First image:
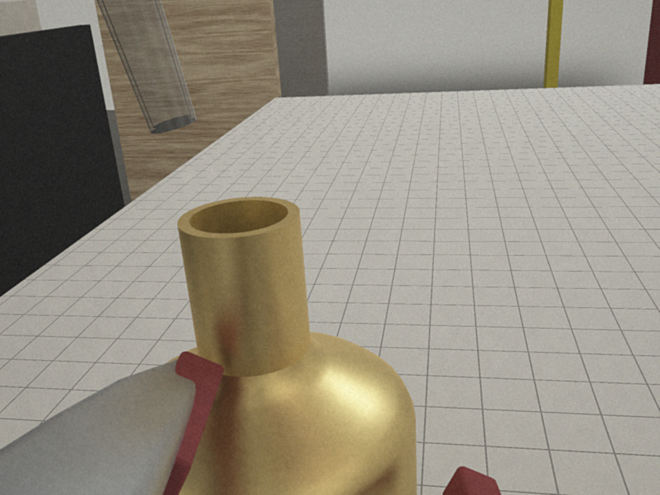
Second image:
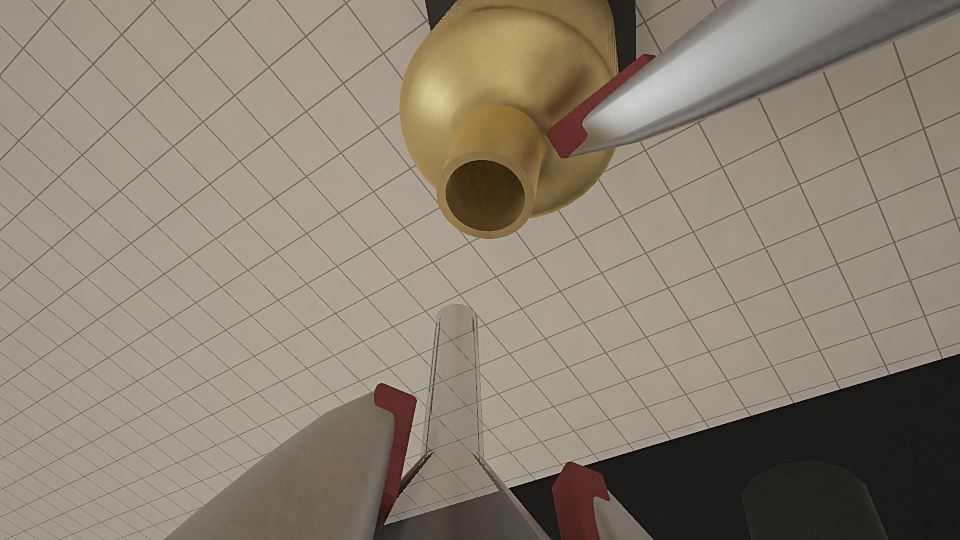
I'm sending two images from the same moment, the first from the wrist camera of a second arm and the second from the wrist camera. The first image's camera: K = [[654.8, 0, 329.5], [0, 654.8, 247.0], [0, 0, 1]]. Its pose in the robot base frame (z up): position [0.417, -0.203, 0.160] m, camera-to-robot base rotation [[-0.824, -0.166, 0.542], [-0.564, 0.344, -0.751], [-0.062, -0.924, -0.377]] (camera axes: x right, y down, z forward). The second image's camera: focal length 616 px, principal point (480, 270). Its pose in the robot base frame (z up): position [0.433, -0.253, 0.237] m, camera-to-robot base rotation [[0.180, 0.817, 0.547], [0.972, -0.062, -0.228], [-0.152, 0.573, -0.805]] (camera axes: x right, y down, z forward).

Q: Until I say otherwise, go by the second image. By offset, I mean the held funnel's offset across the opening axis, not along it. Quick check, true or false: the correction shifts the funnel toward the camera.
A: True
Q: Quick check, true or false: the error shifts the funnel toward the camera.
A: False
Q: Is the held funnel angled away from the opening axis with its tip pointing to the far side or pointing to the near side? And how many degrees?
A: 4° to the near side
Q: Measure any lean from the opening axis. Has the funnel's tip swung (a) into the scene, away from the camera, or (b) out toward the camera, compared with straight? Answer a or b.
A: b
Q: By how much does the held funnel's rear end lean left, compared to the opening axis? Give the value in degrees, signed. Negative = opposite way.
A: -10
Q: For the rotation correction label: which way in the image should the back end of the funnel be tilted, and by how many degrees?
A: Left, 10°
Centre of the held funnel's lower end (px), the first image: (173, 125)
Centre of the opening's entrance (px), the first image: (239, 215)
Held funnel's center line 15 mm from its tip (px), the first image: (145, 47)
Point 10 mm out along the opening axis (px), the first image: (232, 158)
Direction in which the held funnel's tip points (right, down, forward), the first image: [0.24, 0.88, 0.40]
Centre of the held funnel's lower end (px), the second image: (456, 318)
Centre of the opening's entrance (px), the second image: (484, 196)
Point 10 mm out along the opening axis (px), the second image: (477, 221)
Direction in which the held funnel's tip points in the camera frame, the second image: [-0.01, -0.66, 0.75]
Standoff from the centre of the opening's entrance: 12 mm
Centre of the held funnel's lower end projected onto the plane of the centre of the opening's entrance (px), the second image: (466, 285)
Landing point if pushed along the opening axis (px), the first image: (183, 186)
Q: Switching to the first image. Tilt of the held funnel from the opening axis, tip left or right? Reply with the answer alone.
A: Right
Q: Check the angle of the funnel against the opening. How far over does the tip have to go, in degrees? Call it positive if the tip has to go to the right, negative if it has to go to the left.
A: -11°
